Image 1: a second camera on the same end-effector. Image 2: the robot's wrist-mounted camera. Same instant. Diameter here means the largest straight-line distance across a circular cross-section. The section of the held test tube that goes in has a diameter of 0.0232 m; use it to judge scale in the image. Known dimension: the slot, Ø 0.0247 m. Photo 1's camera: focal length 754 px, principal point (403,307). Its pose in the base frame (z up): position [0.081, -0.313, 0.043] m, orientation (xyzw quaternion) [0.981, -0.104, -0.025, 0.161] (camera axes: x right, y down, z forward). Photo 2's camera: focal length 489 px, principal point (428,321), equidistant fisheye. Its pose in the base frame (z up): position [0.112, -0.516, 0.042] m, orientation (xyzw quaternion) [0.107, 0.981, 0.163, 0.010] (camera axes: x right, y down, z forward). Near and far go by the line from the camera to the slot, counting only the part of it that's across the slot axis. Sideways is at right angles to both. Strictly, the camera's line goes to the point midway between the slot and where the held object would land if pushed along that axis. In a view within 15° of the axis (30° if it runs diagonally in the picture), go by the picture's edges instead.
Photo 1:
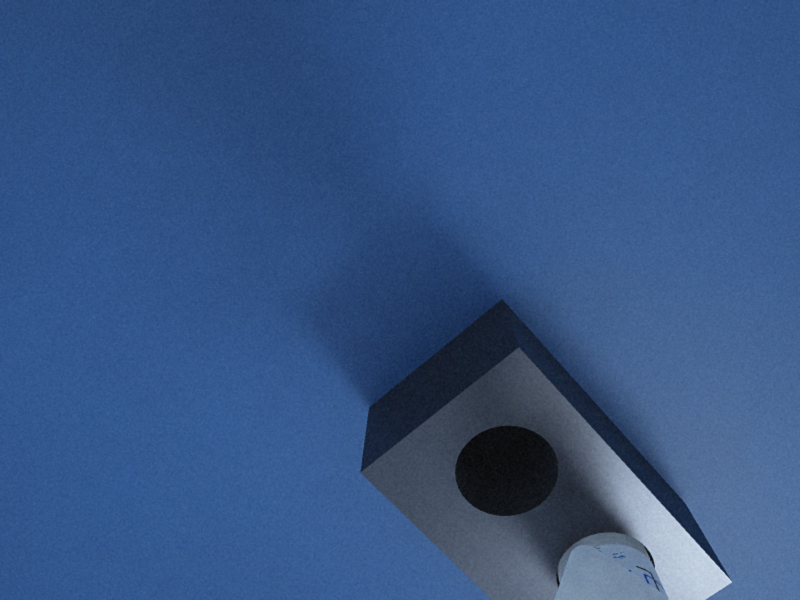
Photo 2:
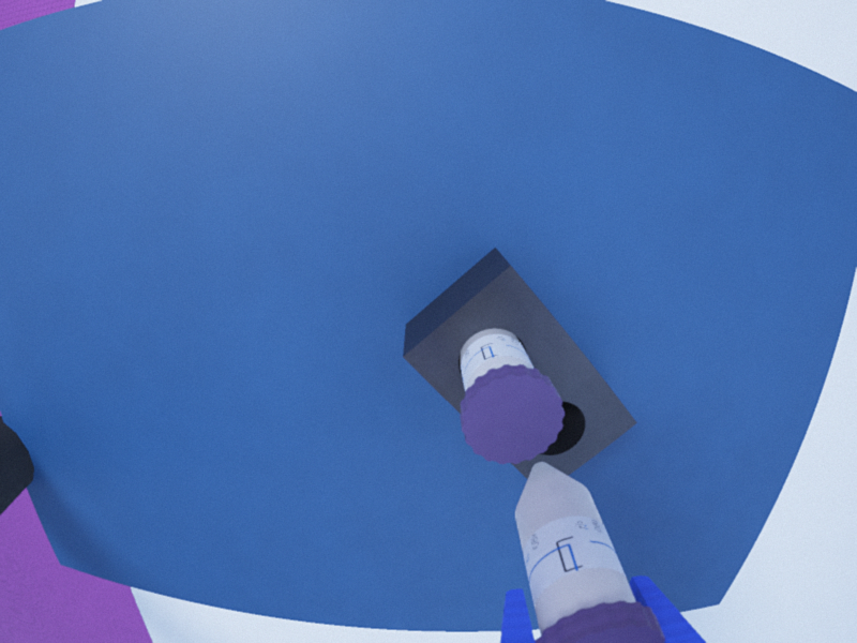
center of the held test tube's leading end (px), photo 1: (583,556)
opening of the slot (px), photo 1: (506,471)
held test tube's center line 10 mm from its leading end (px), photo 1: (595,590)
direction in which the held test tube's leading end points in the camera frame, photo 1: [0.00, -0.32, 0.95]
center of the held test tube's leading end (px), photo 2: (540,469)
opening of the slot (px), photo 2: (555,429)
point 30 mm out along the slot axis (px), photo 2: (576,474)
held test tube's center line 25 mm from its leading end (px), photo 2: (556,518)
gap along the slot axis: 28.6 mm
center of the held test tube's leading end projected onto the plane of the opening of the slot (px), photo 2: (524,425)
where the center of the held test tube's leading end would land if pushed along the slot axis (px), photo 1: (558,480)
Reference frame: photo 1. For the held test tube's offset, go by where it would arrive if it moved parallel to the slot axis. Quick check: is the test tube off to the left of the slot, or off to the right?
It's off to the right.
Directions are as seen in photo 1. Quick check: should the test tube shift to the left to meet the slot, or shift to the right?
It should shift to the left.
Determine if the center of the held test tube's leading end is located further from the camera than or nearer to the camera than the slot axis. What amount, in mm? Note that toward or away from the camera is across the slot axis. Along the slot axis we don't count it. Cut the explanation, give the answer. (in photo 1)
5.8 mm further
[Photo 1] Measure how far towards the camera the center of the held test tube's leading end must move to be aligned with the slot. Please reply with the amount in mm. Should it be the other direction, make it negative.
5.8
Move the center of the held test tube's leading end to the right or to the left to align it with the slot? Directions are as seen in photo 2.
right
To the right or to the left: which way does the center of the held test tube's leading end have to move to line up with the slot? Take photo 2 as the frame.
right
